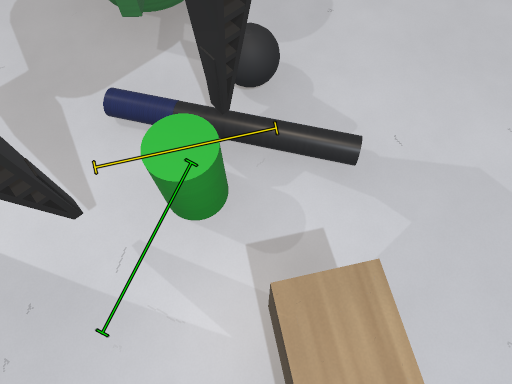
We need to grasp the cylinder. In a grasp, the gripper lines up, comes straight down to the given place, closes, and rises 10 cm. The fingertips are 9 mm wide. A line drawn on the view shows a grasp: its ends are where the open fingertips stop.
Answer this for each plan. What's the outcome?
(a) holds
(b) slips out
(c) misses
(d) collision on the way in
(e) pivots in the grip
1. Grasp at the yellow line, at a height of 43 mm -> a
